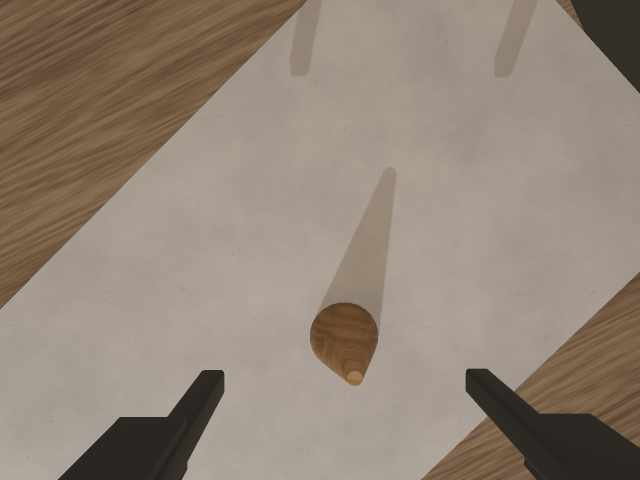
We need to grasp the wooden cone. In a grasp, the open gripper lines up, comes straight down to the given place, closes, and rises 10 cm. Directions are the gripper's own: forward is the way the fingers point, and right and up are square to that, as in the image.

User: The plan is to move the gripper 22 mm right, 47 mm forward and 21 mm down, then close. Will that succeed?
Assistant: No.

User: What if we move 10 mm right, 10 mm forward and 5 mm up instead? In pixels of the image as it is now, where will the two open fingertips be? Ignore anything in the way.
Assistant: (254, 358) and (478, 357)

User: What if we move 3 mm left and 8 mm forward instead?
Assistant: (221, 372) and (448, 371)
